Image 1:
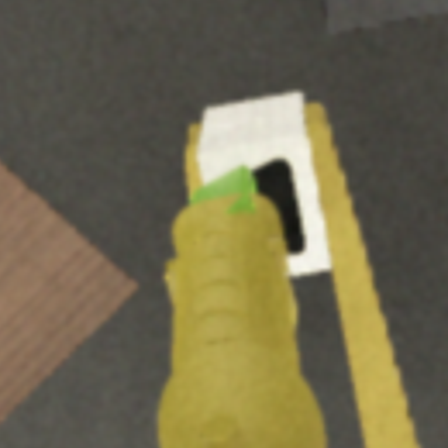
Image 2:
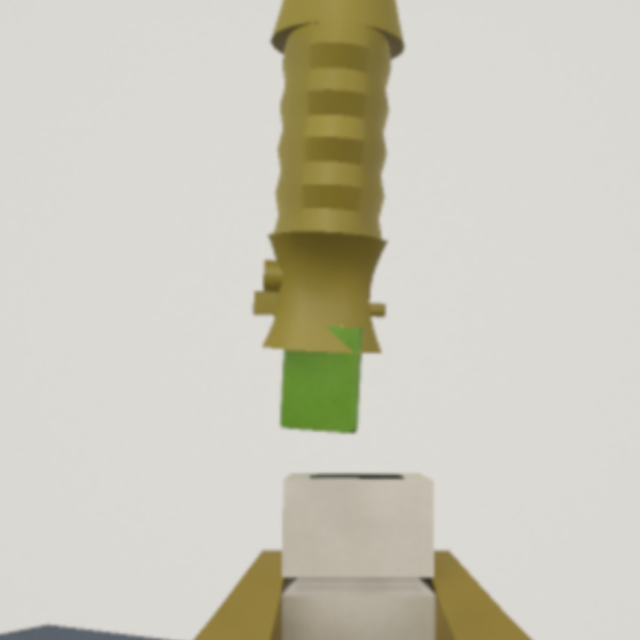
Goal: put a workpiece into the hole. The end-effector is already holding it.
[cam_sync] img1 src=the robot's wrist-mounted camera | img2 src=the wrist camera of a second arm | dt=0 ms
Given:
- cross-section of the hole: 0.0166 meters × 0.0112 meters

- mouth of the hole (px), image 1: (264, 211)
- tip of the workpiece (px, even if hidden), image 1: (228, 212)
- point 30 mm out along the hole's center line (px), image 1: (263, 308)
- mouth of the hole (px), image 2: (356, 476)
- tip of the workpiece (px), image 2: (317, 426)
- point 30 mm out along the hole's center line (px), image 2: (356, 230)
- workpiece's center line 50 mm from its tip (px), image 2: (338, 24)
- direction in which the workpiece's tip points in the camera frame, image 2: [-0.05, 1.00, -0.02]
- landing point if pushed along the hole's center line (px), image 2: (317, 475)
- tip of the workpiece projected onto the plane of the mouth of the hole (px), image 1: (230, 196)

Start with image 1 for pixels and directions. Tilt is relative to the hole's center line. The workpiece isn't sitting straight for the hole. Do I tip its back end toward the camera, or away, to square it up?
Toward

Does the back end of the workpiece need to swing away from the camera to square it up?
No

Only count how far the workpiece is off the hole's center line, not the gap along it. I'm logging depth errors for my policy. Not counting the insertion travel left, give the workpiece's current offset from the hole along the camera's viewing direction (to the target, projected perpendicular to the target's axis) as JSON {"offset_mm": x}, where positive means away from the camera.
{"offset_mm": -2}

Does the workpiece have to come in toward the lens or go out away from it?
out

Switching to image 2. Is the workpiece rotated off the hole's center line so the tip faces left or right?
left

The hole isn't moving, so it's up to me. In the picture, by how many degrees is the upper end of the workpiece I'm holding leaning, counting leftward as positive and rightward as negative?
-3°
